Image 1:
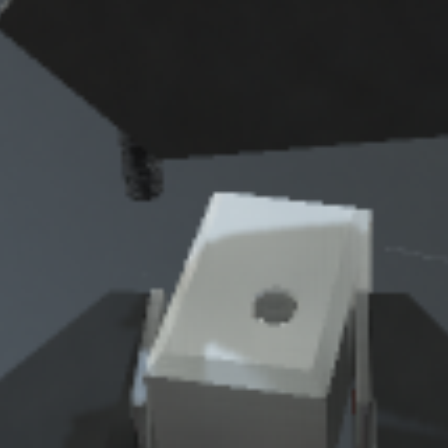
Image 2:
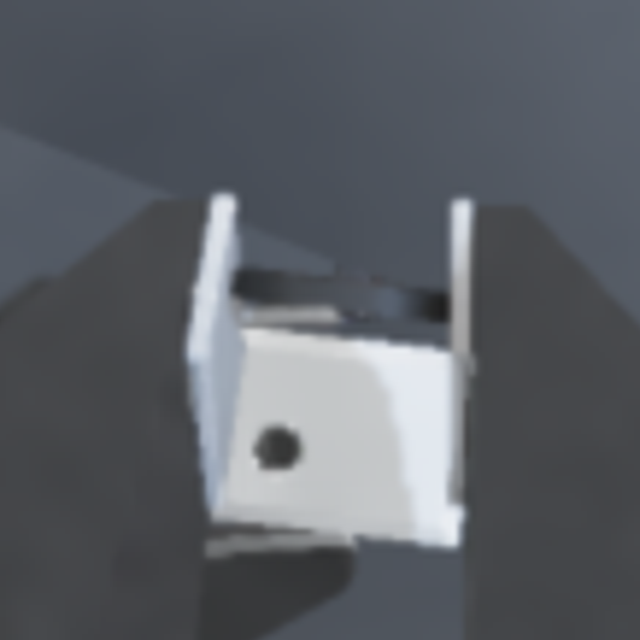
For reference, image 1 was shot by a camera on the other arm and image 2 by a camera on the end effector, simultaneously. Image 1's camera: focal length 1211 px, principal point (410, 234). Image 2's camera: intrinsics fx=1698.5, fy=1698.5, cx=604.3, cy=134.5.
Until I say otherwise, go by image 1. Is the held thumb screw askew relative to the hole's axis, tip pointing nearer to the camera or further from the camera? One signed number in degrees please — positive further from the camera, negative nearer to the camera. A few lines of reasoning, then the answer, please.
Tip at (144, 189)
10 mm back along its center line: (137, 116)
If it were straight, that would be at (133, 113)
The difference has a component of 3.2 px nearer to the camera
At about 5.99 px/mm, that's 3.2 / 5.99 = 0.5 mm
Its tail end leans asin(0.5 / 10) = 3° that way, so its tip points further from the camera
So: 3
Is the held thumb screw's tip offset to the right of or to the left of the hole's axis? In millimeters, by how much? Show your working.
Tip at (144, 189), hole at (274, 305)
Gap along the axis ≈ 7.1 mm
Pushed straight in, it lands at (151, 239)
Its miss has a component of 115.9 px to the left
Scale that way ≈ 9.51 px/mm
Offset = 115.9 / 9.51 = 12.2 mm
So: left, 12.2 mm
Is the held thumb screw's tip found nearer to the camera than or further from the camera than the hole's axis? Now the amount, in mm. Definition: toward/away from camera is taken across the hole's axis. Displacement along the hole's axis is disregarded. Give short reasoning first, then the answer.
Tip at (144, 189), hole at (274, 305)
Gap along the axis ≈ 7.1 mm
Pushed straight in, it lands at (151, 239)
Its miss has a component of 78.3 px further from the camera
Scale that way ≈ 6.51 px/mm
Offset = 78.3 / 6.51 = 12.0 mm
So: further, 12.0 mm
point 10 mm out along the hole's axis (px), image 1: (271, 234)
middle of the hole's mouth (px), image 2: (276, 449)
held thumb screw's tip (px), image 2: (373, 298)
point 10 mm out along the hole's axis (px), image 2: (266, 453)
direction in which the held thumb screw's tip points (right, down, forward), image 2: [-0.05, 0.11, 0.99]
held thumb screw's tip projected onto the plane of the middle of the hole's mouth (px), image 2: (376, 301)
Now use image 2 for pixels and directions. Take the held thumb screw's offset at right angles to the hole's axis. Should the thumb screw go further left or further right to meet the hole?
left
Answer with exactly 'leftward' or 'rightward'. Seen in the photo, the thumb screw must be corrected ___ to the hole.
leftward
